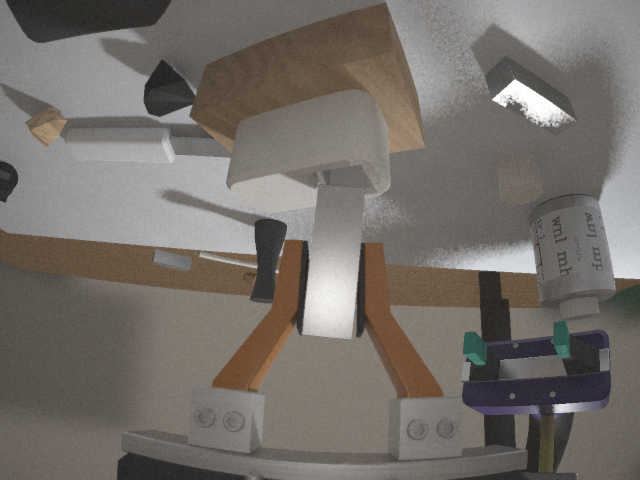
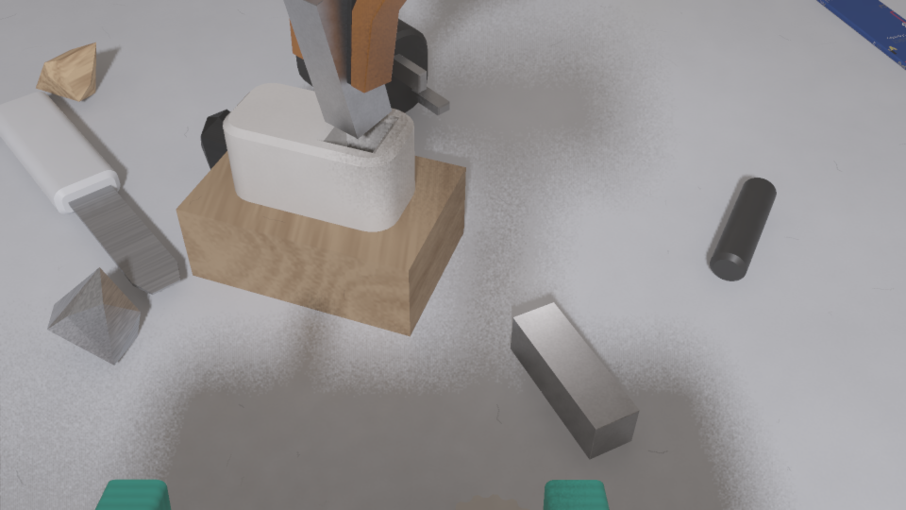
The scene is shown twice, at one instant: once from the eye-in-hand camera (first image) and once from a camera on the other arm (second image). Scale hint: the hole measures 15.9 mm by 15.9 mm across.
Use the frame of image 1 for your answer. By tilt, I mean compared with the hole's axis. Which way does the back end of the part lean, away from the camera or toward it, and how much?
Away from the camera, 10.6 degrees.
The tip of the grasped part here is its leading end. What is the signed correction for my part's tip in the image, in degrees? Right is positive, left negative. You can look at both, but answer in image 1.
-3.7°
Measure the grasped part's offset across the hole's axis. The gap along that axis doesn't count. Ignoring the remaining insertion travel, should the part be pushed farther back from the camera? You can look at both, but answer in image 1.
Yes.
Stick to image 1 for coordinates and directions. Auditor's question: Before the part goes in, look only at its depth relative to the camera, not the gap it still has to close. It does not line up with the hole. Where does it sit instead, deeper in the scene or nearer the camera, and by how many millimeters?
Nearer the camera, 0.8 mm
